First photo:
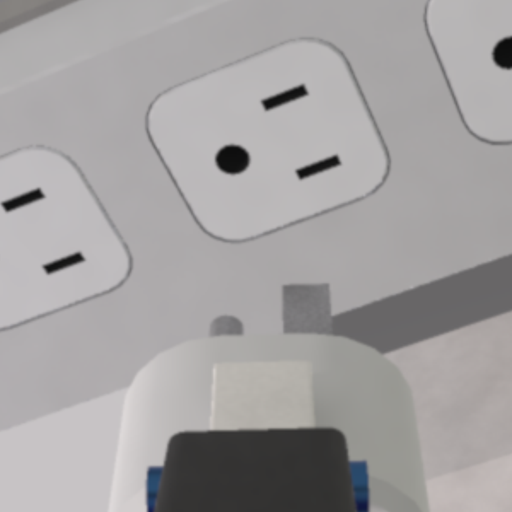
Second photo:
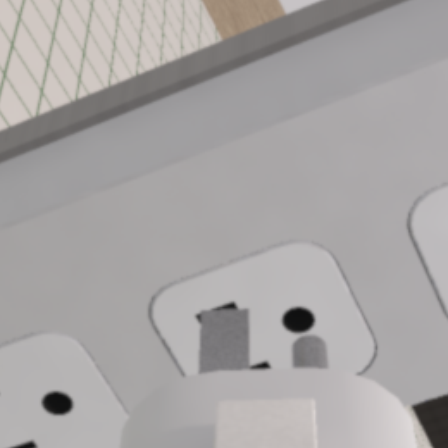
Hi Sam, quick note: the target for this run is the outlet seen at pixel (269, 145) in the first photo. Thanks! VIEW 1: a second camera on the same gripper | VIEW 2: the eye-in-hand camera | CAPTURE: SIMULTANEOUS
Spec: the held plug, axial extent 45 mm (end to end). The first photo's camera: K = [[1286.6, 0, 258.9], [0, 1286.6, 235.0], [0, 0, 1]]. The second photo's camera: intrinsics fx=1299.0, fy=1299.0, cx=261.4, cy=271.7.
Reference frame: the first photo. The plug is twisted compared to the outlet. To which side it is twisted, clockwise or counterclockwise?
Clockwise
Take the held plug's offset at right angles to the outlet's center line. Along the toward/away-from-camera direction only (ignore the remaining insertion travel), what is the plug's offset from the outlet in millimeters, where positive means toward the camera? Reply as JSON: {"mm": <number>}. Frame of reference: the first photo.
{"mm": -15}
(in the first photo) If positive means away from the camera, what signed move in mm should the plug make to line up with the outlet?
-15 mm
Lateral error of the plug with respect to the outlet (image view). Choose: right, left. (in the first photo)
Left
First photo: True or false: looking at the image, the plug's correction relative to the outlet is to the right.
True
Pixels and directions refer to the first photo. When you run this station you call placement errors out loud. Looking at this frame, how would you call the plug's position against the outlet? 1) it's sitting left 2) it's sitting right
1
